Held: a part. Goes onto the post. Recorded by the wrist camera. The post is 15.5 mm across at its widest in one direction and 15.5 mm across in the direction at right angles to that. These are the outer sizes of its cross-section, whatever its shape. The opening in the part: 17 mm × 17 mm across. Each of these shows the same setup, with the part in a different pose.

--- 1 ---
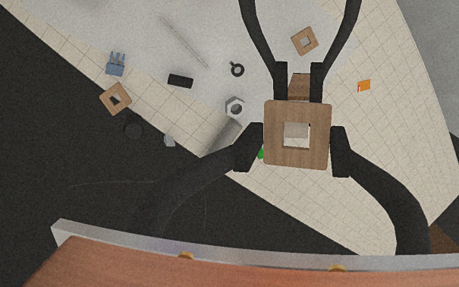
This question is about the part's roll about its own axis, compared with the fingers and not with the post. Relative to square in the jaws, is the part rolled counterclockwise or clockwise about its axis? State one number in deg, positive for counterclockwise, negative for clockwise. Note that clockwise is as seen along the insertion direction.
-1
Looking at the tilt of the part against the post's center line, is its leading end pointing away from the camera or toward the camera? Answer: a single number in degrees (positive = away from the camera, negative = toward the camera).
+8
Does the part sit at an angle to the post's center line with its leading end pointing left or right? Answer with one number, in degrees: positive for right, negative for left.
+8
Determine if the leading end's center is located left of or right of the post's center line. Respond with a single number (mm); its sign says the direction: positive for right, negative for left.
+1.4
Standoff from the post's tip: 7.2 mm

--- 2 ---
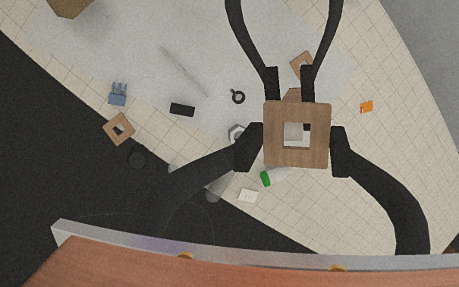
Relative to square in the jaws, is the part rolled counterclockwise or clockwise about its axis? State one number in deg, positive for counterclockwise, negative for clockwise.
0
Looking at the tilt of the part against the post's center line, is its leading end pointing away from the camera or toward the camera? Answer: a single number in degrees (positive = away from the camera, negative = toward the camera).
-1
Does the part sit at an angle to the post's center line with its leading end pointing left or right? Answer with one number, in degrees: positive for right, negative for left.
+3
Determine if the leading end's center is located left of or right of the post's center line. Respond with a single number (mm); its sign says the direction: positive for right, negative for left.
+5.3
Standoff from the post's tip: 2.2 mm

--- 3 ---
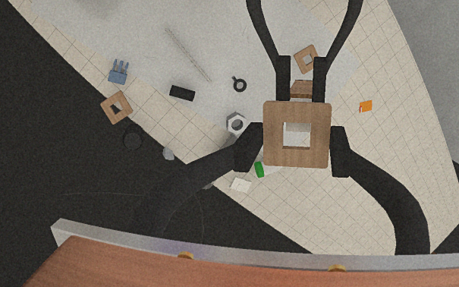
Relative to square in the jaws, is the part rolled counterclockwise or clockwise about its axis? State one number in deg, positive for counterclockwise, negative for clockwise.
0
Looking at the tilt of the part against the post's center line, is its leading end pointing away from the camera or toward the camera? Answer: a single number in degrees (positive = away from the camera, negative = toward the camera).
0
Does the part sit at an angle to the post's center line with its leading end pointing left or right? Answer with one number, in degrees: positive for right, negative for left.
0
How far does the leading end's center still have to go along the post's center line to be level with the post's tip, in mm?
Hard to tell when looking along the axis: probably 0 to 15 mm. A side view would help.

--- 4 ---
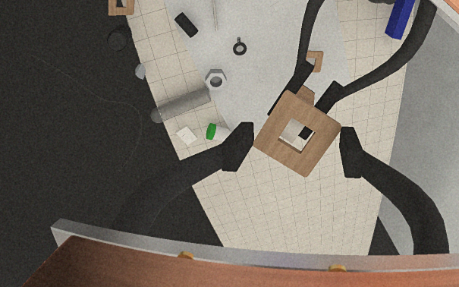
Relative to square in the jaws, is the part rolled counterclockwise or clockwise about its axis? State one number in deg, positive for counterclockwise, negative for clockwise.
-31
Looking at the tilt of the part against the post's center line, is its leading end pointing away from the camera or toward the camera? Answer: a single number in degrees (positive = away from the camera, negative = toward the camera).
0
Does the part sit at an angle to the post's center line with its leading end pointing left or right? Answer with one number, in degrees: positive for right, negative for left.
0
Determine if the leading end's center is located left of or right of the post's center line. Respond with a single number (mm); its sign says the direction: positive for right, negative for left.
+5.9
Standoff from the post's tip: 1.2 mm

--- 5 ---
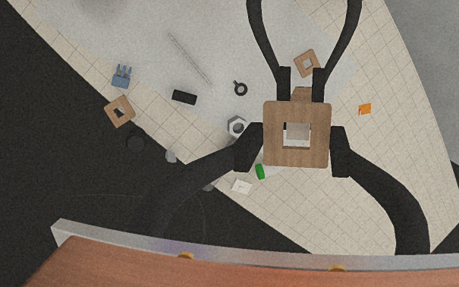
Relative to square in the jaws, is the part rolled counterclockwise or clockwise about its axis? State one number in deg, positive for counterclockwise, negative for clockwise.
0
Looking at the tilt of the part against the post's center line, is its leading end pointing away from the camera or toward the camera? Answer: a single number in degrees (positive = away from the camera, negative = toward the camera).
0
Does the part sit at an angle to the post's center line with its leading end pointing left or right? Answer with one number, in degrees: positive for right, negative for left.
0
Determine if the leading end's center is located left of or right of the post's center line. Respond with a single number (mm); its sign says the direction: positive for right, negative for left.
0.0
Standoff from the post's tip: 10.7 mm

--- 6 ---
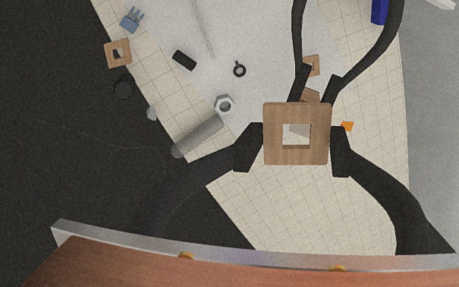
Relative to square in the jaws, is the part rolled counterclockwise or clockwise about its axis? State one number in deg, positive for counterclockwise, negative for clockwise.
-1
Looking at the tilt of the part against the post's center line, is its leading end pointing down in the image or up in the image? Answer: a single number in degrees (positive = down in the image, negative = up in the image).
-11
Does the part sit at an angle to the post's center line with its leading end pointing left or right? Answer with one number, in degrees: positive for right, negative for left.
-5
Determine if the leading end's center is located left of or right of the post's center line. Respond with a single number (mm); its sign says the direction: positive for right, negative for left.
-3.2
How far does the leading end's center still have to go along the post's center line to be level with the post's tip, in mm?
Hard to tell when looking along the axis: probably 12 to 34 mm. A side view would help.
